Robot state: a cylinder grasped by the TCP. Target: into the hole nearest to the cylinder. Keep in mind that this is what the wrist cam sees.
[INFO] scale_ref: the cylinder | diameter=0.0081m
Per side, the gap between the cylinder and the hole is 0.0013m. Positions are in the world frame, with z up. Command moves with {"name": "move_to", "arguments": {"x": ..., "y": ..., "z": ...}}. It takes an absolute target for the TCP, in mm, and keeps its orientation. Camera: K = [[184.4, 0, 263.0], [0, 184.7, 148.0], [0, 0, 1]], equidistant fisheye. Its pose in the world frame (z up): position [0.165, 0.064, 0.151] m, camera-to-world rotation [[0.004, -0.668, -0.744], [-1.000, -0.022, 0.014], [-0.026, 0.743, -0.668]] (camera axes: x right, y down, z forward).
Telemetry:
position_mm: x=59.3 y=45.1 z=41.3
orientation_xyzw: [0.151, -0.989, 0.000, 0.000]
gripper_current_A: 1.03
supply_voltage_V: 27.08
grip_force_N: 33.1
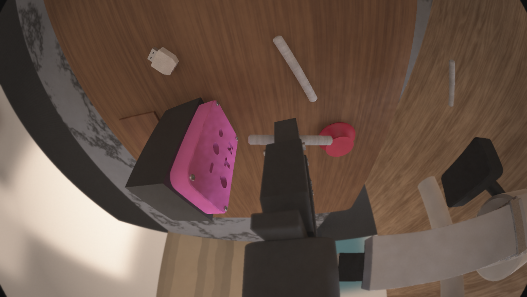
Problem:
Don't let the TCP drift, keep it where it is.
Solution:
{"name": "move_to", "arguments": {"x": 59.3, "y": 45.1, "z": 41.3}}
